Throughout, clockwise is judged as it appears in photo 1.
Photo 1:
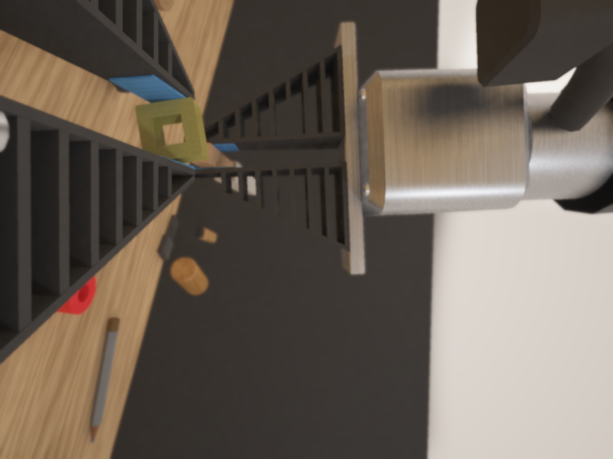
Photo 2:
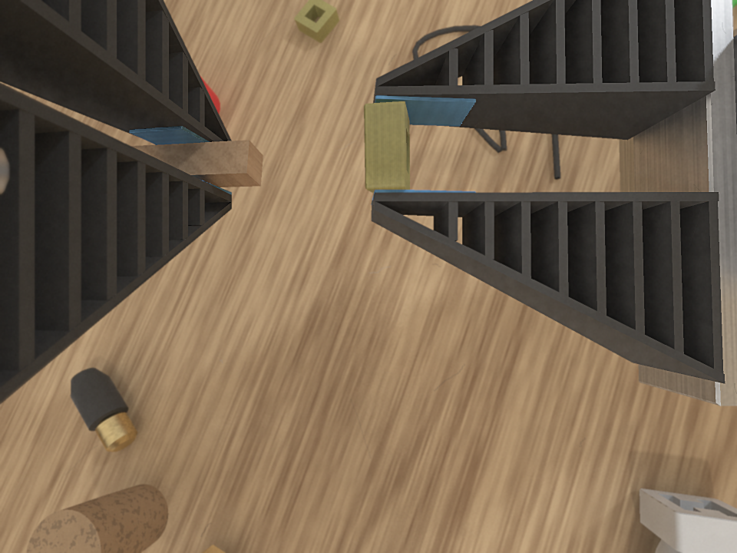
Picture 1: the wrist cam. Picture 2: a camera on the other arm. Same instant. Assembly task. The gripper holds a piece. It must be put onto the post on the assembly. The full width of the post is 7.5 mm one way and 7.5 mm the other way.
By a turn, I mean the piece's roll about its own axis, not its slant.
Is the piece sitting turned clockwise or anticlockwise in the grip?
Anticlockwise
